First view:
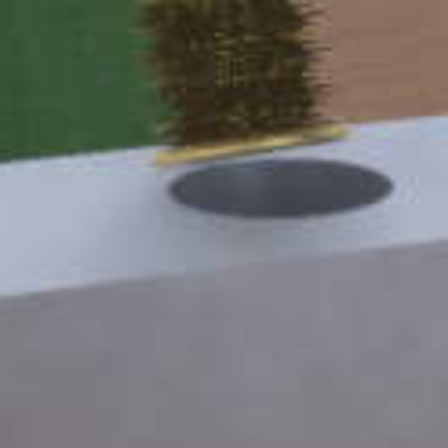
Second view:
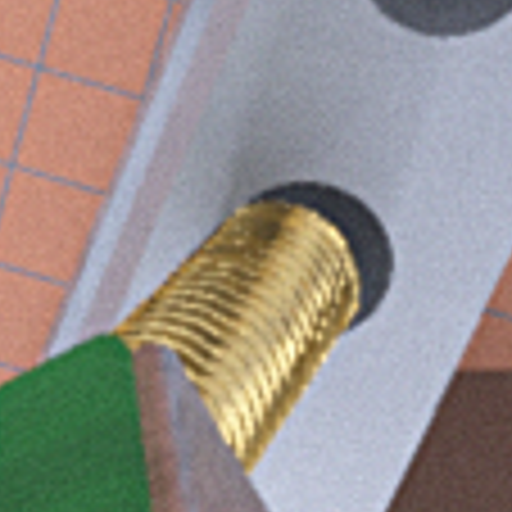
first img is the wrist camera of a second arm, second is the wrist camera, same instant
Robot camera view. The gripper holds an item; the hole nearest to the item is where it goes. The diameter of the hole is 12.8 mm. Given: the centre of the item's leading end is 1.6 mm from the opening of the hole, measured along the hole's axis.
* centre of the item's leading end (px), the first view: (251,154)
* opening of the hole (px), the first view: (281,187)
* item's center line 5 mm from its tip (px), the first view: (234,61)
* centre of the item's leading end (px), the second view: (282,275)
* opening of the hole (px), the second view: (306,261)
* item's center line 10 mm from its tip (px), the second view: (241,324)
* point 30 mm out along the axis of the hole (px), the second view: (305,478)
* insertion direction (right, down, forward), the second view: [0.15, -0.23, 0.96]
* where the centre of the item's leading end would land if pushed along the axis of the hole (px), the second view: (282,266)
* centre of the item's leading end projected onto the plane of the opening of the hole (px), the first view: (253,183)

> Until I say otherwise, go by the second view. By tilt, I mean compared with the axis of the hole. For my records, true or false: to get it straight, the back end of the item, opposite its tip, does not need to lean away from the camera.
False

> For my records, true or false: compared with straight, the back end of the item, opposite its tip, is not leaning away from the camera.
True

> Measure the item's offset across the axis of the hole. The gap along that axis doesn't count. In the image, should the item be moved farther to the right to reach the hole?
Yes

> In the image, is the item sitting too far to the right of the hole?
No

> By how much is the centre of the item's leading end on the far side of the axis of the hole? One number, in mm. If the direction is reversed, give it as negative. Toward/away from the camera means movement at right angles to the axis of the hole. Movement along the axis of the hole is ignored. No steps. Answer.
0.5

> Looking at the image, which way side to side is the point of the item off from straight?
Right
